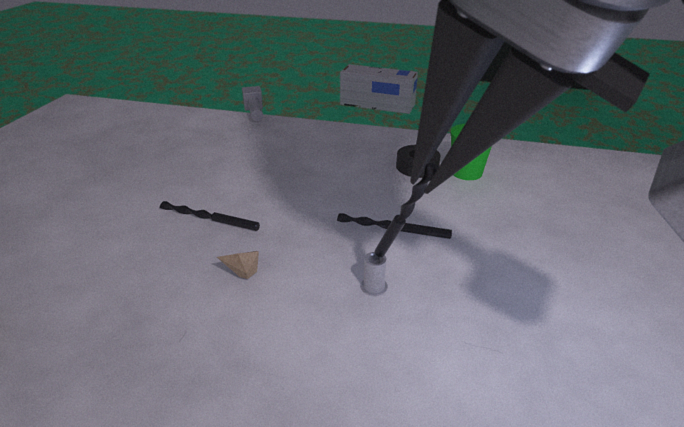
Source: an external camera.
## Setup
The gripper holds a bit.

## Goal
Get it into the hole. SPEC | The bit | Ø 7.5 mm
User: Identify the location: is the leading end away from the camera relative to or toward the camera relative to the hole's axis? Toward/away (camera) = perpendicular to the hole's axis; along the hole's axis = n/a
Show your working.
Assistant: Leading end at (379, 252), hole at (375, 258)
Gap along the axis ≈ 2.5 mm
Pushed straight in, it lands at (379, 255)
Its miss has a component of 2.9 px away from the camera
Scale that way ≈ 0.94 px/mm
Offset = 2.9 / 0.94 = 3.1 mm
=> away
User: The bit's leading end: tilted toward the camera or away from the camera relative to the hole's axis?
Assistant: away
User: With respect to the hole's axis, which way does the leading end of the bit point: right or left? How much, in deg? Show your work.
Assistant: Leading end at (379, 252)
50 mm back along its center line: (405, 211)
If it were straight, that would be at (383, 188)
The difference has a component of 22.9 px right
At about 1.68 px/mm, that's 22.9 / 1.68 = 13.6 mm
Its tail end leans asin(13.6 / 50) = 16° that way, so its leading end points left
=> left, 16°
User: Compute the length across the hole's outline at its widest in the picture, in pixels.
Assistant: 15 px
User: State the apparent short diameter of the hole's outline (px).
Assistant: 9 px
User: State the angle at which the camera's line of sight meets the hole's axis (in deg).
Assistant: 51°
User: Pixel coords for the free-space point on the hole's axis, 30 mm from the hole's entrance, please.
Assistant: (377, 221)
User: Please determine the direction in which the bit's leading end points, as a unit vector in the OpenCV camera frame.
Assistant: [-0.24, 0.55, 0.80]
